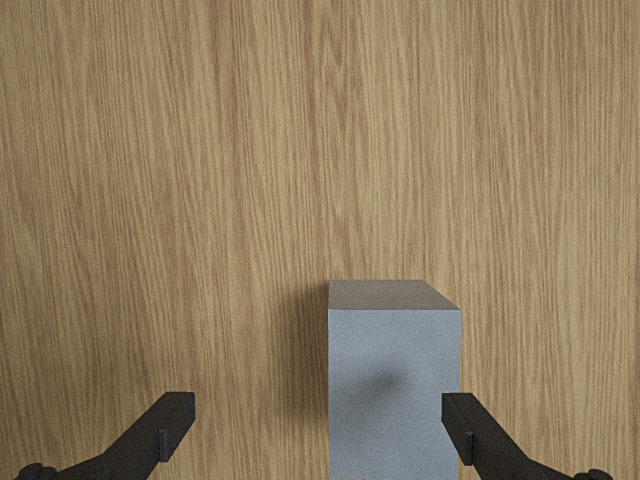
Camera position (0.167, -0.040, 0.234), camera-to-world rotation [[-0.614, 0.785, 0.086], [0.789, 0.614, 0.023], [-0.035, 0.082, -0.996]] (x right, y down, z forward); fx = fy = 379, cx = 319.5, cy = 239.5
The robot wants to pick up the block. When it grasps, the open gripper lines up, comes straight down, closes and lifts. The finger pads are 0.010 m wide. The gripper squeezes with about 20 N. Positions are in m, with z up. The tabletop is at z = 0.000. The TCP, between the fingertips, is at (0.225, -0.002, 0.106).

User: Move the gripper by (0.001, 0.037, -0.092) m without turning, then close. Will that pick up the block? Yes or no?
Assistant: Yes
